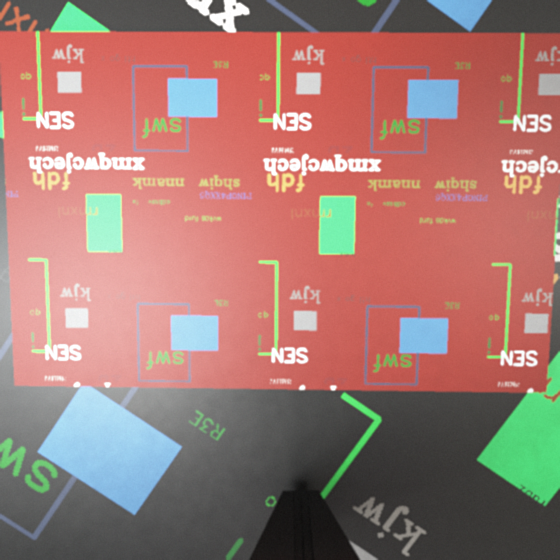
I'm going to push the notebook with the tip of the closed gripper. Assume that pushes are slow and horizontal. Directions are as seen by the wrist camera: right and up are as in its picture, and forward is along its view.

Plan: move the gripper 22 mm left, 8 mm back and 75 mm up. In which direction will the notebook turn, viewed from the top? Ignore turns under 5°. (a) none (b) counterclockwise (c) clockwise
c
